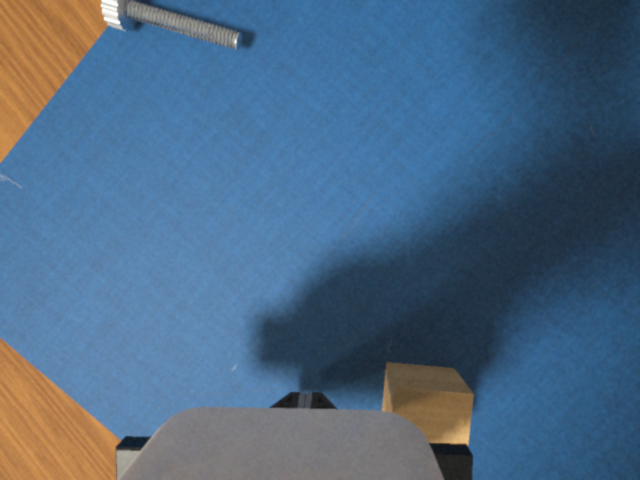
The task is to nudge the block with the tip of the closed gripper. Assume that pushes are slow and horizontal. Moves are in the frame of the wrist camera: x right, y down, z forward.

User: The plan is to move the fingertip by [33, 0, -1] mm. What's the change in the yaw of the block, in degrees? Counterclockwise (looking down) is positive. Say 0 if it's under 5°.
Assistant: 0
